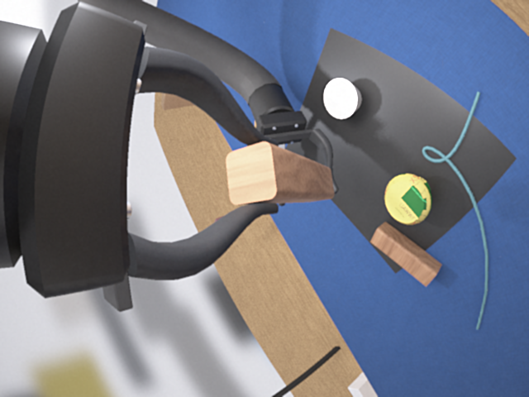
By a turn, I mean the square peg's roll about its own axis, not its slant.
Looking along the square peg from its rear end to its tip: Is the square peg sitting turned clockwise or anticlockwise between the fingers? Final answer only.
Anticlockwise
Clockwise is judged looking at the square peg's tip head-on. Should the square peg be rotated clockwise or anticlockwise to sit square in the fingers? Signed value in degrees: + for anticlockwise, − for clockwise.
8
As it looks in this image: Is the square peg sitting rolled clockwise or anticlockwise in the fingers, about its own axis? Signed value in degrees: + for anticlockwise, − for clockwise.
8
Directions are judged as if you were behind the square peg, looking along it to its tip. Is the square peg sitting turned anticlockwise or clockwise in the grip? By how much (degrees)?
Anticlockwise, 8°
